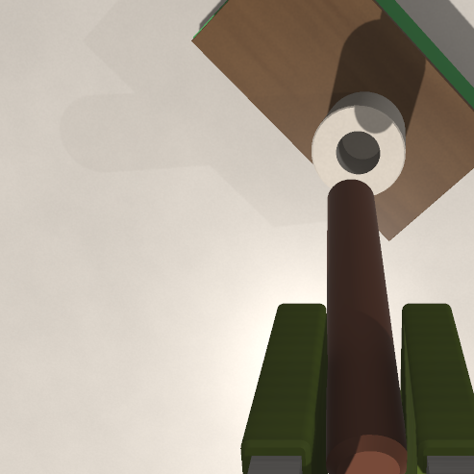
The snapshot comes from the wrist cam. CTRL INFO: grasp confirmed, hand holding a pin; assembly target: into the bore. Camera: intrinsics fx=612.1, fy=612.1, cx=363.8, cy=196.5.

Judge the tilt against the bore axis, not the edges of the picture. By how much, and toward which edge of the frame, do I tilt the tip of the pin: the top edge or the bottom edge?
12° toward the bottom edge

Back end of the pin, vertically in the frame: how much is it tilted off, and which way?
12°, down

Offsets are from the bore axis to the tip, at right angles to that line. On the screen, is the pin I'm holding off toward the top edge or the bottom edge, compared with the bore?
bottom

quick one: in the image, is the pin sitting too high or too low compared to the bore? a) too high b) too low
b

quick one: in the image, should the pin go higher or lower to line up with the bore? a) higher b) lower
a

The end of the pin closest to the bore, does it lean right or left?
It leans left.

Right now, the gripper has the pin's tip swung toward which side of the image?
Left
